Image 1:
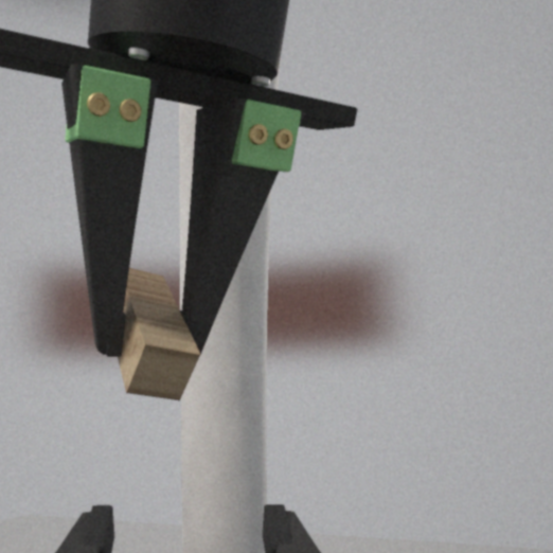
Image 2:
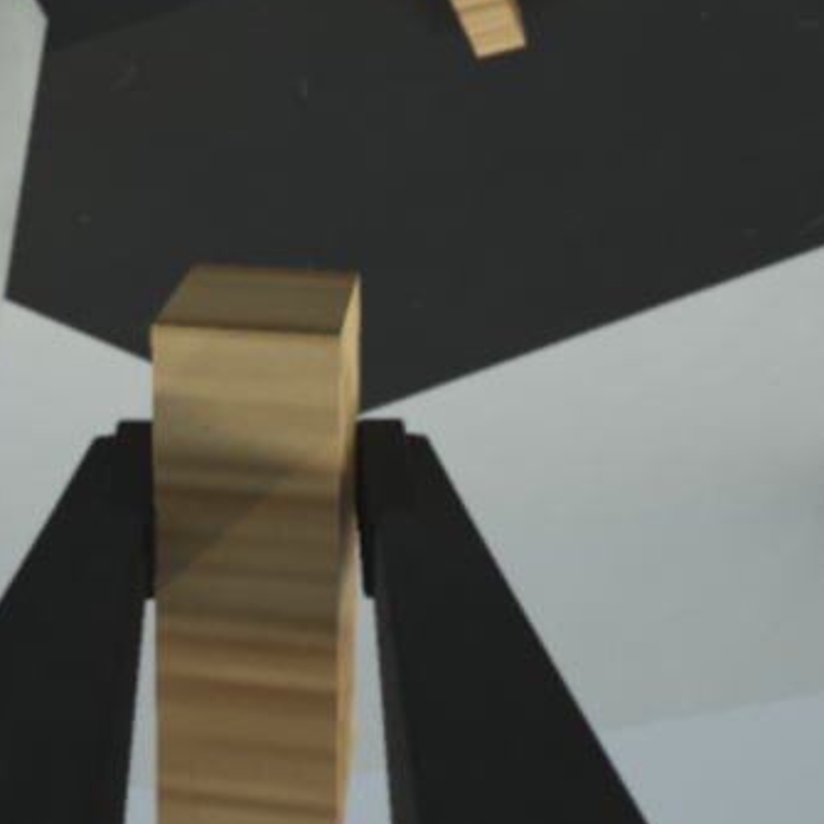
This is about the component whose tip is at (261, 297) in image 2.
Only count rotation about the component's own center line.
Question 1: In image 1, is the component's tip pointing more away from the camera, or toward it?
toward
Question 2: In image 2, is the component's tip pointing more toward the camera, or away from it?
toward
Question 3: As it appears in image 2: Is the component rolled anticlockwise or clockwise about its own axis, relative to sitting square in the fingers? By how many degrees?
10° clockwise
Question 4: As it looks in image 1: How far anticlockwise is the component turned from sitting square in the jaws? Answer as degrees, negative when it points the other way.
-10
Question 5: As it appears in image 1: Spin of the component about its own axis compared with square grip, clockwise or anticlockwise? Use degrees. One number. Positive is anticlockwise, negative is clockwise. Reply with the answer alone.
-10
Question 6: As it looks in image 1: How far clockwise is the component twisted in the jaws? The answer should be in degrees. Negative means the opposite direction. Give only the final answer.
10
